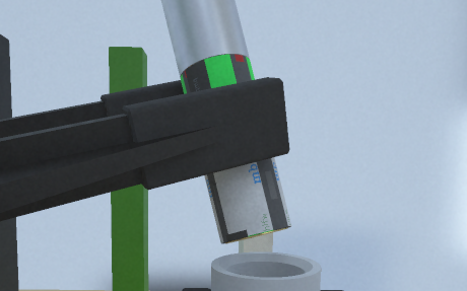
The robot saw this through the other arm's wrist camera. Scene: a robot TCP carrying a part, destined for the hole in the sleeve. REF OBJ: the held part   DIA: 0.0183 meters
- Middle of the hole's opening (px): [265, 264]
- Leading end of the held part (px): [256, 236]
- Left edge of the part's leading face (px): [221, 244]
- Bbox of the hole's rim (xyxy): [226, 255, 305, 275]
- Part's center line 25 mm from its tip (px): [232, 140]
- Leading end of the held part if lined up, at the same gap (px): [266, 235]
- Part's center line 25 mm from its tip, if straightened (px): [258, 134]
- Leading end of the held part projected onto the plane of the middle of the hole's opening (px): [255, 264]
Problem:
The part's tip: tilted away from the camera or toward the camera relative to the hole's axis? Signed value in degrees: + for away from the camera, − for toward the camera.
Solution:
-12
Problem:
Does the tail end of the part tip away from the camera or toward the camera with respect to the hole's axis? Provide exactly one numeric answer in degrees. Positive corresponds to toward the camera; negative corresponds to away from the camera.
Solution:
-12
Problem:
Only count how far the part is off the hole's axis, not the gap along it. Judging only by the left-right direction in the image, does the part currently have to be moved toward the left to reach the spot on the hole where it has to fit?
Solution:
No
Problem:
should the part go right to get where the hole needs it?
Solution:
yes
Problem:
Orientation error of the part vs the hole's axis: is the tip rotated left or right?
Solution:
Right
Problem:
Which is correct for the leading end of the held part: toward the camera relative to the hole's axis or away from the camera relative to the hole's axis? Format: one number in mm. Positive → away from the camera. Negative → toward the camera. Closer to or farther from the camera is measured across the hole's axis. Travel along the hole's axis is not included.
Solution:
-1
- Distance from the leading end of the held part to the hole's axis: 3 mm
